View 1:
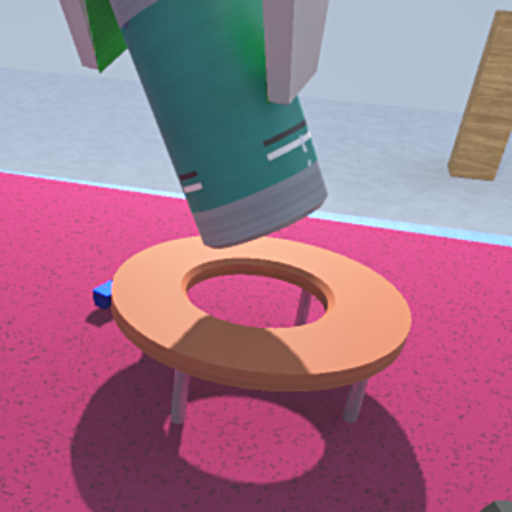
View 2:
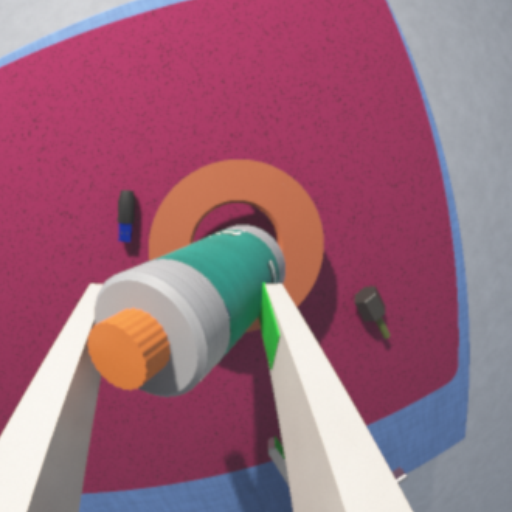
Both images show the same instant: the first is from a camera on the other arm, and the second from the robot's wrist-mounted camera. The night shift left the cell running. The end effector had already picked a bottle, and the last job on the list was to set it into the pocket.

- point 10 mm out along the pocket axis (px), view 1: [261, 264]
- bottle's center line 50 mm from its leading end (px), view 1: [212, 71]
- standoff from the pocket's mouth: 26.4 mm
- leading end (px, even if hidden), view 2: [246, 266]
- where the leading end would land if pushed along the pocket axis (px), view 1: [254, 295]

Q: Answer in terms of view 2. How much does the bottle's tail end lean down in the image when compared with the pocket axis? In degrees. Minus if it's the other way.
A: 3

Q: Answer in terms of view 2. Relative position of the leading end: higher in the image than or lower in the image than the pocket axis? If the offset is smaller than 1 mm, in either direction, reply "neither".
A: lower

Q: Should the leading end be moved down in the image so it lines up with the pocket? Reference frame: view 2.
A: no
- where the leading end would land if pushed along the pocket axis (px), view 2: [238, 255]
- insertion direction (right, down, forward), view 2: [0.00, -0.07, 1.00]
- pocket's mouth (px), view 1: [257, 289]
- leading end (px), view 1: [265, 224]
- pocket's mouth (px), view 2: [237, 247]
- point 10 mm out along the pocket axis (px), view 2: [239, 250]

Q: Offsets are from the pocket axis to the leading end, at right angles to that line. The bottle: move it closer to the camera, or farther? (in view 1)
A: Farther

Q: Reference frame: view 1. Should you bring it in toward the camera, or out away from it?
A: Out away from it
